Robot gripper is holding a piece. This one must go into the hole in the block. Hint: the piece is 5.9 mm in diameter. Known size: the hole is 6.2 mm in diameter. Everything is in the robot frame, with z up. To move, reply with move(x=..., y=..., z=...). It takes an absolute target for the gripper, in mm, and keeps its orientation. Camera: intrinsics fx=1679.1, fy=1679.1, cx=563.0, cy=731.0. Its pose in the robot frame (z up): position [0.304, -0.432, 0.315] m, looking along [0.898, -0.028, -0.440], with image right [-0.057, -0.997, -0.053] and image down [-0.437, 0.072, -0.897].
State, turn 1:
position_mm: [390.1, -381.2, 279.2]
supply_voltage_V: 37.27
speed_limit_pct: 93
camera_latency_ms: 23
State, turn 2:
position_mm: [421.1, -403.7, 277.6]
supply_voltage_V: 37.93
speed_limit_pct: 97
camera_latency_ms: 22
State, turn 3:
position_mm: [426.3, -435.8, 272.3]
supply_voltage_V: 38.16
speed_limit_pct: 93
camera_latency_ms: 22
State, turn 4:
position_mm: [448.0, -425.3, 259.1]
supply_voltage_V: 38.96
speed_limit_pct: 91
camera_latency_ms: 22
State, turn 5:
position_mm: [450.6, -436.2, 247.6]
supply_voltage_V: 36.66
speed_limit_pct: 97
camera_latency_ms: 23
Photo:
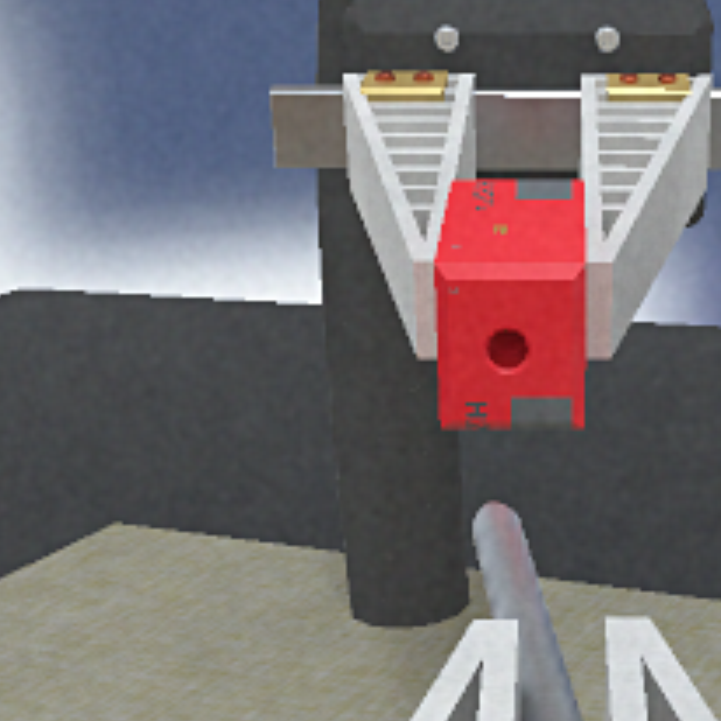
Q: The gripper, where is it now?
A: [450.6, -436.2, 247.6]
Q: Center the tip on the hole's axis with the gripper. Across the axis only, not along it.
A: move(x=450.8, y=-436.0, z=246.1)
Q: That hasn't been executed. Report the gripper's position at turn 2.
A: [421.1, -403.7, 277.6]
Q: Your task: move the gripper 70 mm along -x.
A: move(x=380.6, y=-436.2, z=247.6)
